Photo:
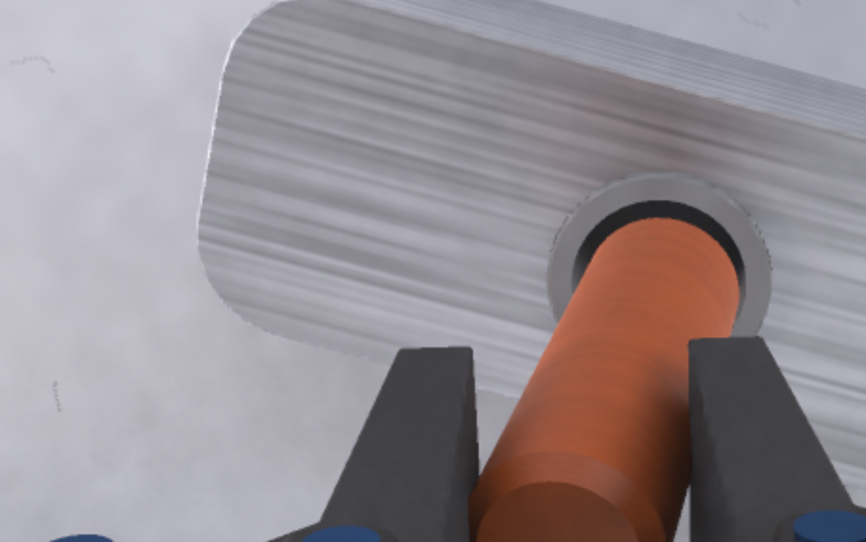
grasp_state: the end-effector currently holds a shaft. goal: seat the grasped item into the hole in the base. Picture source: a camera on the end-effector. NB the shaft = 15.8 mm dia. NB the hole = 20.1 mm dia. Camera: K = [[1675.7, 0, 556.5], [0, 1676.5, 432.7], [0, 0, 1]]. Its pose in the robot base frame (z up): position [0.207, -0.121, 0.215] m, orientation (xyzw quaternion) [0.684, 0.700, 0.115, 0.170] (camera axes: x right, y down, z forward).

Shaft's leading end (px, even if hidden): [664, 285]
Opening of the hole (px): [658, 285]
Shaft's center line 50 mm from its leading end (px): [573, 518]
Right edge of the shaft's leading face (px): [724, 292]
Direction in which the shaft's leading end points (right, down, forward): [0.20, -0.44, 0.88]
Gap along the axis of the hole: 18.7 mm
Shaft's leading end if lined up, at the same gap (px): [654, 341]
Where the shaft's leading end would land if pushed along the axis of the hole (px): [667, 234]
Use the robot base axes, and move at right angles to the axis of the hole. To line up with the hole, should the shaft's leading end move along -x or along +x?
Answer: +x
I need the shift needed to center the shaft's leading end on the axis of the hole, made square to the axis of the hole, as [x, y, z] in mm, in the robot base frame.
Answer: [6.1, -0.9, 0.0]
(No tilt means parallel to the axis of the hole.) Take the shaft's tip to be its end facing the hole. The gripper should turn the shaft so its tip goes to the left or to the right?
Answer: So the tip goes to the left.
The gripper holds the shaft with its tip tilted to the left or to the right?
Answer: The tip is tilted to the right.
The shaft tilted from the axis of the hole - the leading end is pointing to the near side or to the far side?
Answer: Near side
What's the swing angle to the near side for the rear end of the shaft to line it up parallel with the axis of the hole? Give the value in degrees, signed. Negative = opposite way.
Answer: 3
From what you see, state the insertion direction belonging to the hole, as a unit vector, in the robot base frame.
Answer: [0.00, 0.00, -1.00]
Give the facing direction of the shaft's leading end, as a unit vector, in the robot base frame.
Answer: [-0.05, 0.12, -0.99]
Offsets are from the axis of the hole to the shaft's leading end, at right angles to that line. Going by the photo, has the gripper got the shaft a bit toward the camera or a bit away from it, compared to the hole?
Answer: A bit toward the camera, 6.1 mm.
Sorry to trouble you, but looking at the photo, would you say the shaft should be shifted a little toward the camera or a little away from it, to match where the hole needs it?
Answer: away
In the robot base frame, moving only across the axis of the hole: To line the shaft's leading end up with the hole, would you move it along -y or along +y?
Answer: -y
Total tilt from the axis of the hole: 7°
